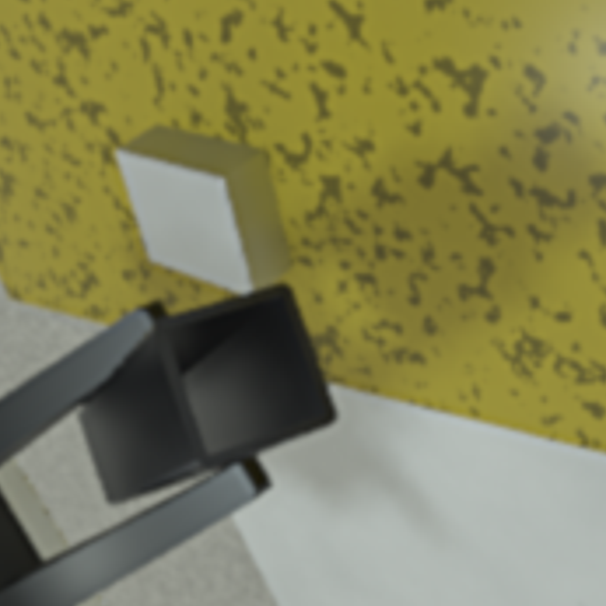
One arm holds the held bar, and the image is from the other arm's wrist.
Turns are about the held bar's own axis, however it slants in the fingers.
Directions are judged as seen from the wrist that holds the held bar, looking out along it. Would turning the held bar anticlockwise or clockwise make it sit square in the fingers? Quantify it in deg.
13° clockwise
